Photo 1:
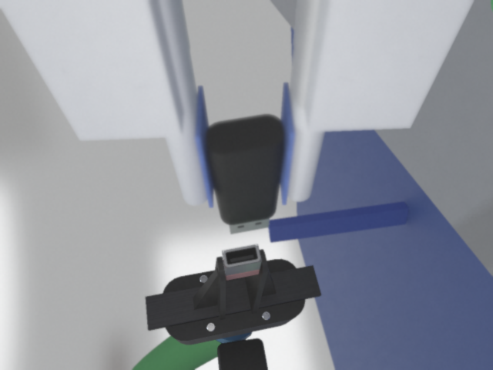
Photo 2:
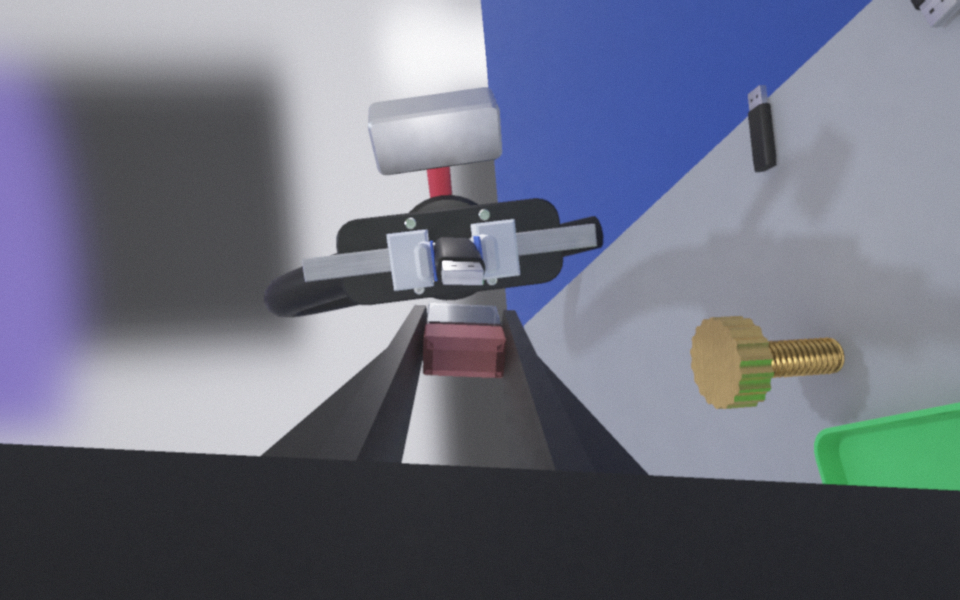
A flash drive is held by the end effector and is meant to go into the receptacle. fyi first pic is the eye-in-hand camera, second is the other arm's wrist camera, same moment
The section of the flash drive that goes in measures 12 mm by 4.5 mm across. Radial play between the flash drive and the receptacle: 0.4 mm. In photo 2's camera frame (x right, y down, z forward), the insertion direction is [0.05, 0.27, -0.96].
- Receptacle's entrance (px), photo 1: (241, 255)
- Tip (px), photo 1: (248, 224)
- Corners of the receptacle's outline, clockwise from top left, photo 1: (225, 252), (255, 246), (258, 259), (227, 265)
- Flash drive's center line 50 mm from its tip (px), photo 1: (245, 134)
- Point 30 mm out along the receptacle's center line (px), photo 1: (242, 231)
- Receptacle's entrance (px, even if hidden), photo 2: (461, 320)
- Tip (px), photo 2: (463, 277)
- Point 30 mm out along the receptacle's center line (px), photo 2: (459, 288)
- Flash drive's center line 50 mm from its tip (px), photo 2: (454, 247)
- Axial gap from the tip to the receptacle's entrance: 39 mm
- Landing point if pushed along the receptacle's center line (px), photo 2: (467, 316)
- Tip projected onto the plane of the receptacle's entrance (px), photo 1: (245, 257)
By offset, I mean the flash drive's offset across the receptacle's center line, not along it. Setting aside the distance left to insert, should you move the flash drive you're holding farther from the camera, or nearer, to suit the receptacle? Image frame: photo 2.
Farther
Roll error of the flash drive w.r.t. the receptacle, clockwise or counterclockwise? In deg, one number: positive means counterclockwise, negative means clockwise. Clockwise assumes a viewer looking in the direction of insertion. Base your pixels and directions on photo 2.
-1
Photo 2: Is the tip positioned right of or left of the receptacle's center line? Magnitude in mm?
Right, 2 mm
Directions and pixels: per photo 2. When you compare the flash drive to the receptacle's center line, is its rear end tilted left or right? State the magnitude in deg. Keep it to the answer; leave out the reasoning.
Left, 3°
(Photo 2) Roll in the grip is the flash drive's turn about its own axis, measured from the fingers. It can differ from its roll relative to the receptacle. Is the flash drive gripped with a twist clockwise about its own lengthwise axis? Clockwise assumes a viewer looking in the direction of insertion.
No
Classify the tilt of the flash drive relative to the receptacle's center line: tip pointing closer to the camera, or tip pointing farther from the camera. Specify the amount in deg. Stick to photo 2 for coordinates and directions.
Farther, 1°
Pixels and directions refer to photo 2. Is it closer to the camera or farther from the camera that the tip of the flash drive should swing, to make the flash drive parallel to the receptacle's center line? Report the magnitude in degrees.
Closer, 1°
